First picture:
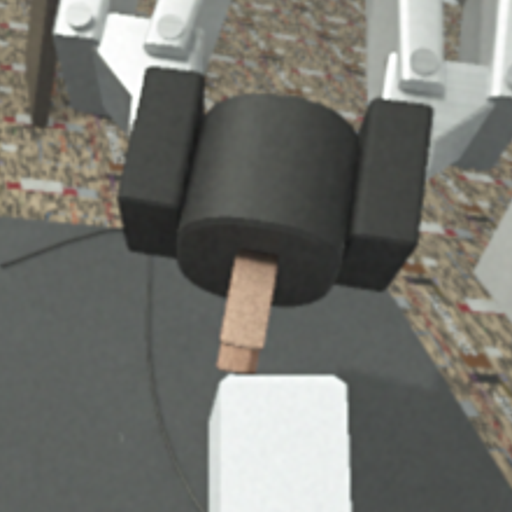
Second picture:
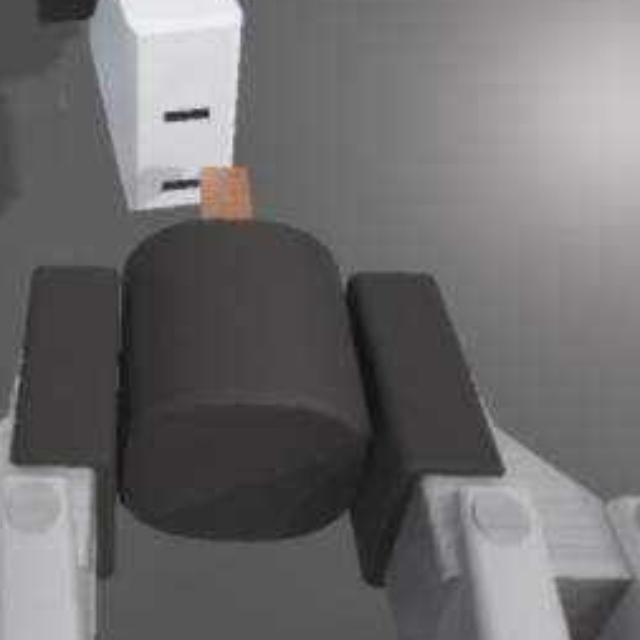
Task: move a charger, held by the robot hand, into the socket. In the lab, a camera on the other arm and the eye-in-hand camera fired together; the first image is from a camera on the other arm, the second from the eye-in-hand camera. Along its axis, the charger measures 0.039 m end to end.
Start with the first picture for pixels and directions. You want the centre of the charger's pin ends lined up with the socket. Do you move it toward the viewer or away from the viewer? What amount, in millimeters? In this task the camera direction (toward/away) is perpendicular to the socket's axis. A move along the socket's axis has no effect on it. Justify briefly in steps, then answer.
The first picture: tip at (238, 360), socket at (262, 402)
The second picture: tip at (218, 201), socket at (185, 150)
Let g be the gap along the axis, d the offset away from the first picture's camera, and s the offset to the right in the first picture
s ≈ -3.6 mm
In the first picture it looks 6.6 mm out along the axis: 0.99 g - 0.16 d = 6.6
In the second picture it looks 8.0 mm out along the axis: 0.66 g + 0.7 d - 0.27 s = 8.0
Solving: g = 7.2 mm, d = 3.3 mm
Final answer: Toward, 3.3 mm
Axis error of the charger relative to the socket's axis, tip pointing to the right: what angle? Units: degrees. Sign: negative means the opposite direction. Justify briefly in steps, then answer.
Tip at (238, 360)
30 mm back along its center line: (268, 192)
If it were straight, that would be at (237, 181)
The difference has a component of 31.8 px to the right
At about 6.08 px/mm, that's 31.8 / 6.08 = 5.2 mm
Its tail end leans asin(5.2 / 30) = 10° that way, so its tip points to the left
Final answer: -10
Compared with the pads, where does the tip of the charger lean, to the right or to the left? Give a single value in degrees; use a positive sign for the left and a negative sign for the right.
1
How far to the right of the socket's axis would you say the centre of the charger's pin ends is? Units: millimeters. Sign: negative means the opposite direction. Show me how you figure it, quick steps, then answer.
Tip at (238, 360), socket at (262, 402)
Gap along the axis ≈ 7.2 mm
Pushed straight in, it lands at (238, 406)
Its miss has a component of 23.5 px to the left
Scale that way ≈ 6.62 px/mm
Offset = 23.5 / 6.62 = 3.5 mm
Final answer: -3.5
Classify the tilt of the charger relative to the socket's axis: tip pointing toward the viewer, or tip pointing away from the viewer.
Toward
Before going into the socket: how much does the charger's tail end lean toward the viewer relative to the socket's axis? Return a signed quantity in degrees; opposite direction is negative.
-6
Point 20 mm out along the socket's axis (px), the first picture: (260, 274)
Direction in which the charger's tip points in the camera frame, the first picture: [-0.20, 0.93, -0.30]
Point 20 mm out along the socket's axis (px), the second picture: (219, 252)
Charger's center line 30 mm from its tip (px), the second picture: (234, 402)
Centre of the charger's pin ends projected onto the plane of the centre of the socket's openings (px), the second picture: (206, 167)
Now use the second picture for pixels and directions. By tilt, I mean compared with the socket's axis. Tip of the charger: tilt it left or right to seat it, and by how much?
Left by 12°
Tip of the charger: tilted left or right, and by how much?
Right by 12°
